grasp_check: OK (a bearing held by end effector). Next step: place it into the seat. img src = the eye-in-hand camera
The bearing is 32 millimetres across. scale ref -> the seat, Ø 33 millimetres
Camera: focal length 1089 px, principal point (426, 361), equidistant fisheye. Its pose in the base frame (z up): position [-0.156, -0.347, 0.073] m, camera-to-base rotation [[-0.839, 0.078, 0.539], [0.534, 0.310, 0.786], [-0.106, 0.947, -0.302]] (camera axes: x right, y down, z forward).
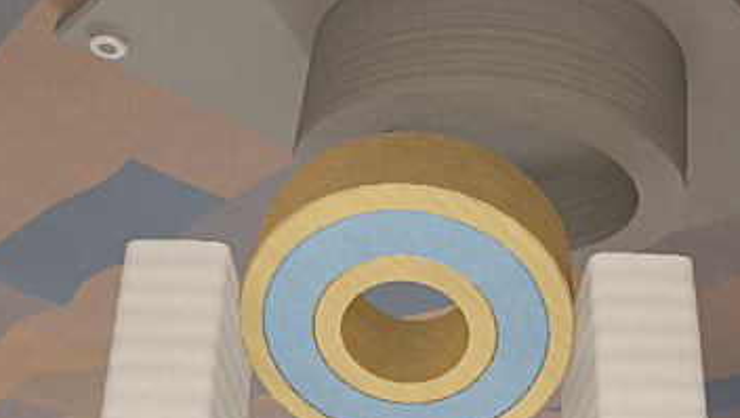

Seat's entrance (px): (487, 195)
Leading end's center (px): (413, 272)
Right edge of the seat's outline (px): (635, 213)
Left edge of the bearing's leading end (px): (257, 257)
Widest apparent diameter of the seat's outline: 302 px
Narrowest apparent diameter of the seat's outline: 135 px
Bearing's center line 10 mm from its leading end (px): (404, 332)
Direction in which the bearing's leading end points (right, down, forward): [0.07, -0.63, 0.78]
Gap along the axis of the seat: 11.8 mm
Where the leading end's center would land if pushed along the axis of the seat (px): (425, 169)
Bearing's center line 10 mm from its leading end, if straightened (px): (402, 366)
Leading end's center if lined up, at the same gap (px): (478, 295)
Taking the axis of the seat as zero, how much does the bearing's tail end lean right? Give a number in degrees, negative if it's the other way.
0
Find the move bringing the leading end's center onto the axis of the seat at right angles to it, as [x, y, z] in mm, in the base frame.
[-3.2, 7.6, 0.0]
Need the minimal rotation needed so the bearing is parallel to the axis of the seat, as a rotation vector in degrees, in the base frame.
[-27, 19, 0]
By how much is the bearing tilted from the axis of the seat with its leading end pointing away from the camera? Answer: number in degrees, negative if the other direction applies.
33
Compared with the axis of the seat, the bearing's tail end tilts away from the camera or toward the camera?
Toward
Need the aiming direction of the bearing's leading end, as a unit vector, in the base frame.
[0.31, 0.45, -0.84]
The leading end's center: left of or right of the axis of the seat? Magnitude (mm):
Left, 6.9 mm
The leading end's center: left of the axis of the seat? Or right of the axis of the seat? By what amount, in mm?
Left, 6.9 mm
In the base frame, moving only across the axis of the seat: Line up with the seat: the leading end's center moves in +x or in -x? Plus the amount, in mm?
-x, 3.2 mm
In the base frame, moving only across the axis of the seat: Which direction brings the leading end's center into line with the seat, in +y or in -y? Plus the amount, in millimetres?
+y, 7.6 mm
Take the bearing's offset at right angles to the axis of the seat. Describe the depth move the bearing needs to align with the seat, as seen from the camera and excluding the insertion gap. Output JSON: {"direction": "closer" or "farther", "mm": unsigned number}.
{"direction": "farther", "mm": 4.6}
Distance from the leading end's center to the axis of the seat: 8.3 mm
